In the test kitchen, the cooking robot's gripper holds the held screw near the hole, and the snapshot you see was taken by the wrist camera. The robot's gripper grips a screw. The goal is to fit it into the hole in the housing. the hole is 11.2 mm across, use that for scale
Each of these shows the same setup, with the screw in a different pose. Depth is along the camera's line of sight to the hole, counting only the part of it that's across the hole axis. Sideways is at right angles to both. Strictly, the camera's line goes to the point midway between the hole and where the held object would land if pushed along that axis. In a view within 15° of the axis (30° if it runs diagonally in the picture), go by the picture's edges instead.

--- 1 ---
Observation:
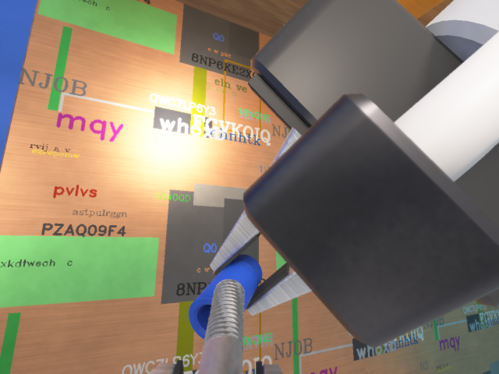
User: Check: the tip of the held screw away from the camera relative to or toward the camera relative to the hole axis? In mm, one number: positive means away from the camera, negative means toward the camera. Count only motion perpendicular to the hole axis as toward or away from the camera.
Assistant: -16
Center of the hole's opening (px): x=209, y=321
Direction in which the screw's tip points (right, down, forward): [-0.01, -0.23, 0.97]

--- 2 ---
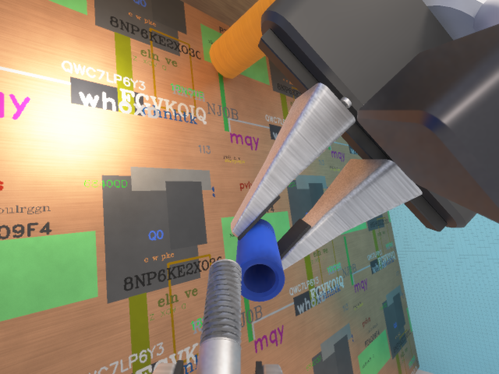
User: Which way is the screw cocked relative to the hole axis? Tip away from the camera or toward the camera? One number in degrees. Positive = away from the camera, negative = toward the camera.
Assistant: -19
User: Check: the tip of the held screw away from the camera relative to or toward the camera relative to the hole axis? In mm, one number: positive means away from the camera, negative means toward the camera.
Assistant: -8
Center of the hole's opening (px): x=259, y=280
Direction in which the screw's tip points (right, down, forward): [-0.02, -0.53, 0.85]

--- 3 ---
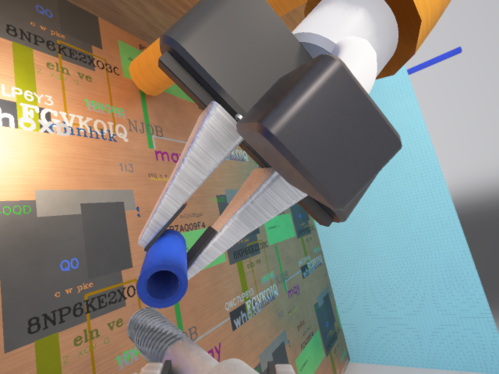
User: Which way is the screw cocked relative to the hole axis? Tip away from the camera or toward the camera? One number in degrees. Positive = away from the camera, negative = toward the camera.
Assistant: 14
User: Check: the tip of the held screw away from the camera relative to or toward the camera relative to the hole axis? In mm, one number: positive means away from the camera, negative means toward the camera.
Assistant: 4
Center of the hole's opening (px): x=162, y=286
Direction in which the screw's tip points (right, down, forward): [-0.67, 0.01, 0.74]

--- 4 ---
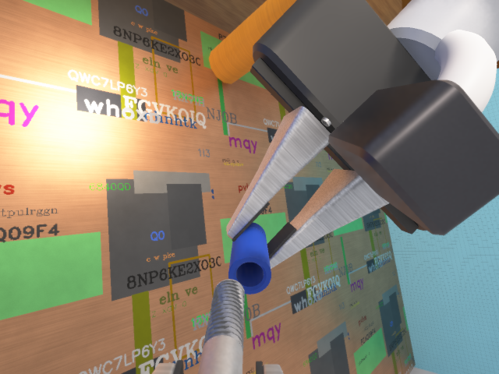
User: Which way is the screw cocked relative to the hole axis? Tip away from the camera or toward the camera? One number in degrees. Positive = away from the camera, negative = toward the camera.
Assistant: 0
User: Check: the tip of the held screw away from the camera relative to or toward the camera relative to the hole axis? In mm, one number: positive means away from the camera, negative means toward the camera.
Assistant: -6
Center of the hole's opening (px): x=249, y=276
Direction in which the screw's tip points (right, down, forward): [-0.01, -0.23, 0.97]

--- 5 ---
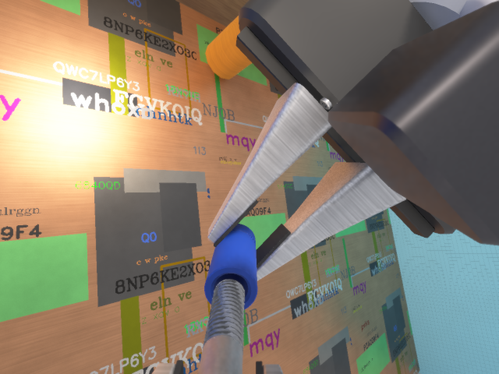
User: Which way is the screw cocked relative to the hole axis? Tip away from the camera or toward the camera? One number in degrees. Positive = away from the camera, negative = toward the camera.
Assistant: 0
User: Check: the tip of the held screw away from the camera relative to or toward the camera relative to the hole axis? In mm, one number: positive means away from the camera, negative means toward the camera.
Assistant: 0
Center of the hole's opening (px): x=230, y=290
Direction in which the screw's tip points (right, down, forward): [-0.01, -0.23, 0.97]
